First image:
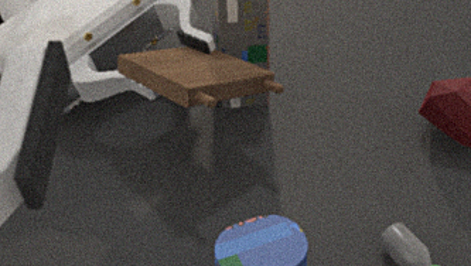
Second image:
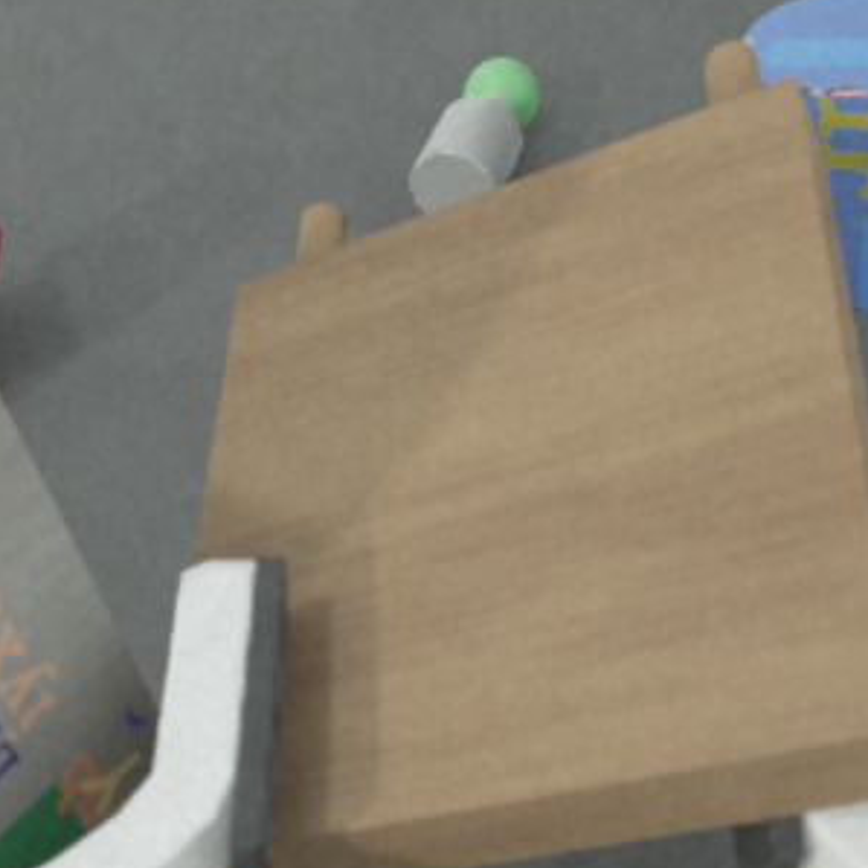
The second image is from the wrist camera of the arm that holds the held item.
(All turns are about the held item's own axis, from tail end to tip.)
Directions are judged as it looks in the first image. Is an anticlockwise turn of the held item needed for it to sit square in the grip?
Yes
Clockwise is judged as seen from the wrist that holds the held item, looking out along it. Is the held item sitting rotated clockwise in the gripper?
No
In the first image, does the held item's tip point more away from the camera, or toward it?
Toward
